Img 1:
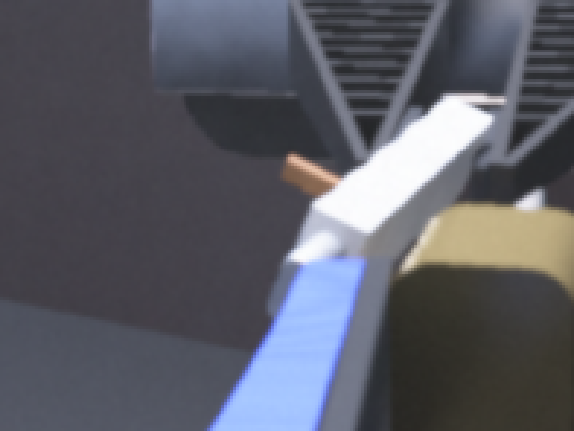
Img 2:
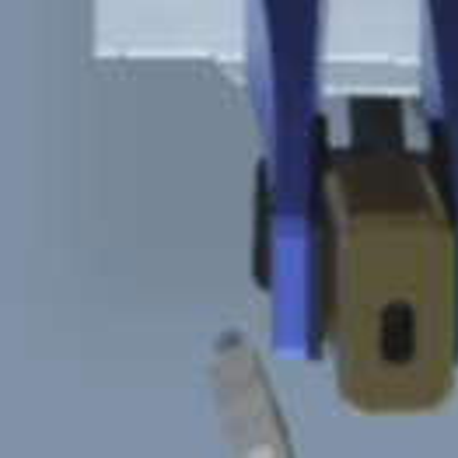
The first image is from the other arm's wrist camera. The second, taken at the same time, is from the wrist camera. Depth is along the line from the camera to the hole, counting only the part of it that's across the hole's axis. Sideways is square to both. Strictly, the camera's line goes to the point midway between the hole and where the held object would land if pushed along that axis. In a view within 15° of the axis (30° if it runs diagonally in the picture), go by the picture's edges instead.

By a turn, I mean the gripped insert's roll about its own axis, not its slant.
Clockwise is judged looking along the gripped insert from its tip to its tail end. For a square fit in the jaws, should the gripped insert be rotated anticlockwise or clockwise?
Anticlockwise
